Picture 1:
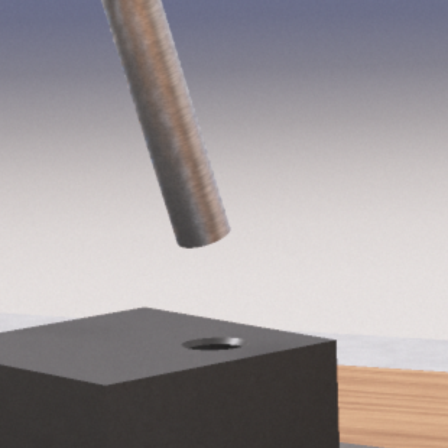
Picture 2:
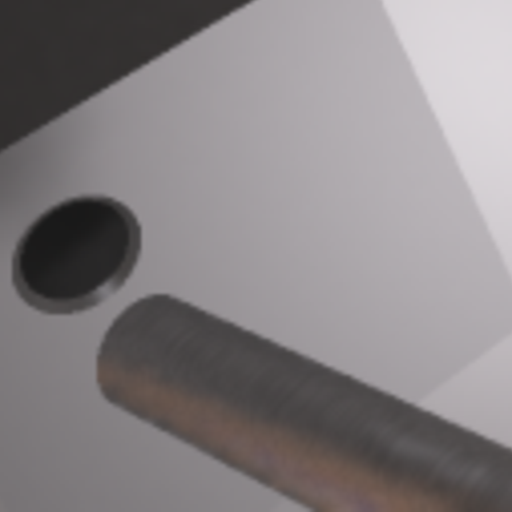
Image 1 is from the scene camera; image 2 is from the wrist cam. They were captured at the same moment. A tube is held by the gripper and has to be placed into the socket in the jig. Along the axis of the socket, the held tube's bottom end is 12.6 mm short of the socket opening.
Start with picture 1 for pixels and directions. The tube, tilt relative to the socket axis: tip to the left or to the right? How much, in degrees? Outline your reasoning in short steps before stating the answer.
Tip at (203,235)
20 mm back along its center line: (154,75)
If it were straight, that would be at (197,60)
The difference has a component of 43.1 px to the left
At about 9.0 px/mm, that's 43.1 / 9.0 = 4.8 mm
Its tail end leans asin(4.8 / 20) = 14° that way, so its tip points to the right
=> Right, 14 degrees

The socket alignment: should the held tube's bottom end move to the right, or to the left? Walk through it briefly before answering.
Tip at (203,235), socket at (215,343)
Gap along the axis ≈ 12.6 mm
Pushed straight in, it lands at (207,344)
Its miss has a component of 7.4 px to the left
Scale that way ≈ 8.76 px/mm
Offset = 7.4 / 8.76 = 0.8 mm
=> Right

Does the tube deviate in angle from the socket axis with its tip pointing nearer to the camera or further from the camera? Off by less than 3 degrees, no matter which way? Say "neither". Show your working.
If it were straight, the tube would be seen about 81° from end-on
It's seen about 69° from end-on
Its tail end leans 81 - 69 = 12° nearer to the camera, so its tip points further from the camera
=> Further
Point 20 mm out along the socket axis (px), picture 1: (208,171)
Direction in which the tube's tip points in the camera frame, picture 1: [0.22, 0.87, 0.44]
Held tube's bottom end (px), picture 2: (146,351)
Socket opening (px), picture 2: (77,254)
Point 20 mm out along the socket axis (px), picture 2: (165,428)
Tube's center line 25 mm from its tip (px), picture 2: (425,488)
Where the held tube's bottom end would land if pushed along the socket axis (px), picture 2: (92,248)

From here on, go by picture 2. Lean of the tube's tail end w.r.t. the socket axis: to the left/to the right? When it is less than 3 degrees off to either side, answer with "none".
Right
